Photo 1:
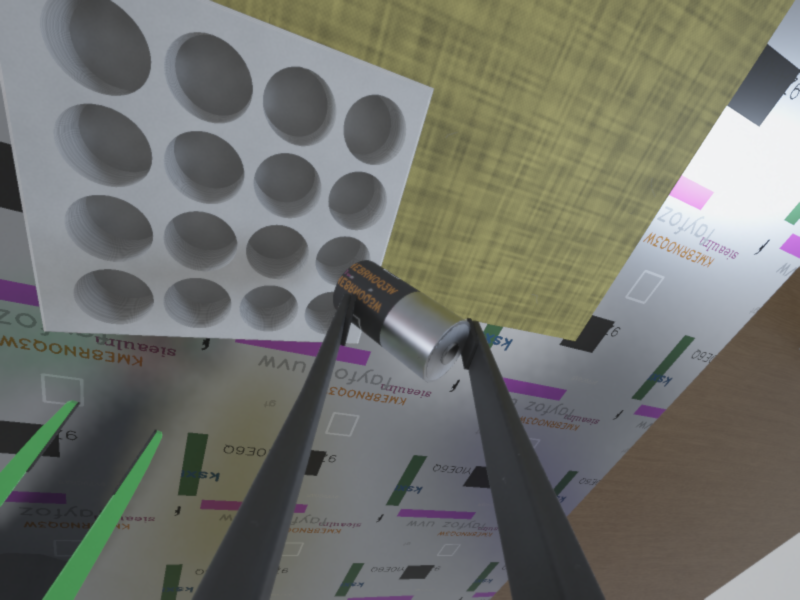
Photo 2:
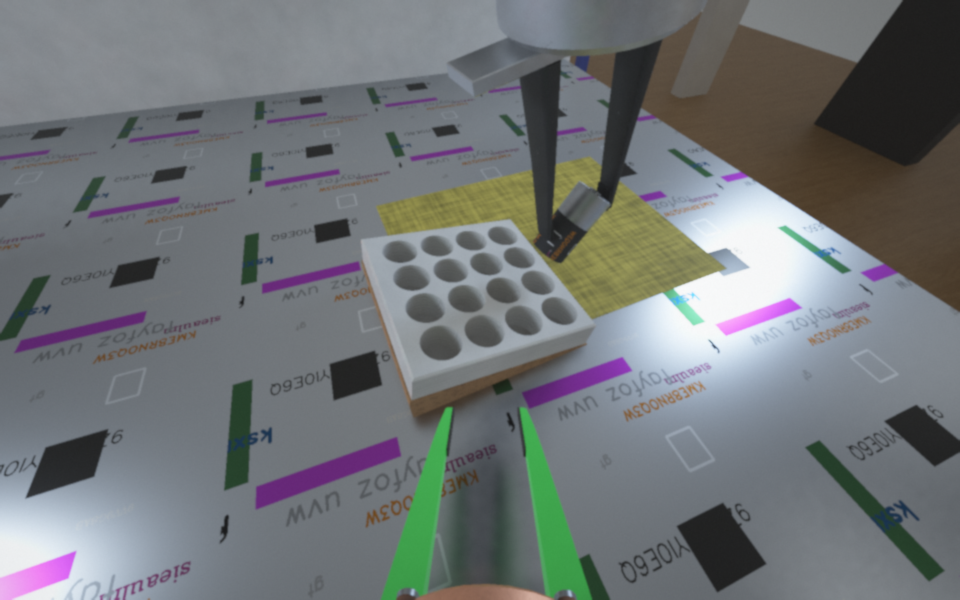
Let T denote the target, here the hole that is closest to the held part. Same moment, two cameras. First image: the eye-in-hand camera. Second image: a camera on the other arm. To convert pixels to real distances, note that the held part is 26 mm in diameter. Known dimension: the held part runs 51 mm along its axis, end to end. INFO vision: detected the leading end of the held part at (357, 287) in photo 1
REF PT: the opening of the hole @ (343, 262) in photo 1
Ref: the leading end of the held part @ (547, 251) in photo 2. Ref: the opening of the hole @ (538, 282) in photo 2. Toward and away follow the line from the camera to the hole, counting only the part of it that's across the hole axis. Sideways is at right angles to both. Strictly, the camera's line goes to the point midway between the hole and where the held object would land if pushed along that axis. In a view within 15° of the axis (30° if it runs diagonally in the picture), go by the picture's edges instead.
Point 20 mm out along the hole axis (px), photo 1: (352, 282)
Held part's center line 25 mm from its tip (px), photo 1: (398, 317)
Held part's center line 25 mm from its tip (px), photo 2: (570, 223)
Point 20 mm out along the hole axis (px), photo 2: (545, 262)
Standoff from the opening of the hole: 29 mm
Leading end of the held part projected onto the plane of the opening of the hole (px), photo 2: (536, 280)
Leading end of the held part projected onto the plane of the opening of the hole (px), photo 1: (344, 258)
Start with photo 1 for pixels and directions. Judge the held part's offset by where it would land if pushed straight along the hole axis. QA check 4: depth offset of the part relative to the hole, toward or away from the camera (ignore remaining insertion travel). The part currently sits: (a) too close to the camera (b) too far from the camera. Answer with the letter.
a
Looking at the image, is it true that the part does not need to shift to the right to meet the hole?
Yes
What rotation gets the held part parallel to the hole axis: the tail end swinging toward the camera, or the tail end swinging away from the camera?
Toward
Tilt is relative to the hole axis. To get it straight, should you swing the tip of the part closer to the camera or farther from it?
farther
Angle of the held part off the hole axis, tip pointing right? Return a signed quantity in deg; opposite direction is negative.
-24
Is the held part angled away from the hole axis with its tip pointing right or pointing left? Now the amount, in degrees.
Left, 24°
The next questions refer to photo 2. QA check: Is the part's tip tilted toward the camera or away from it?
The tip is tilted 22° toward the camera.
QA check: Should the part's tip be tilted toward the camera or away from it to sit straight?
The tip should be tilted 22° away from the camera.
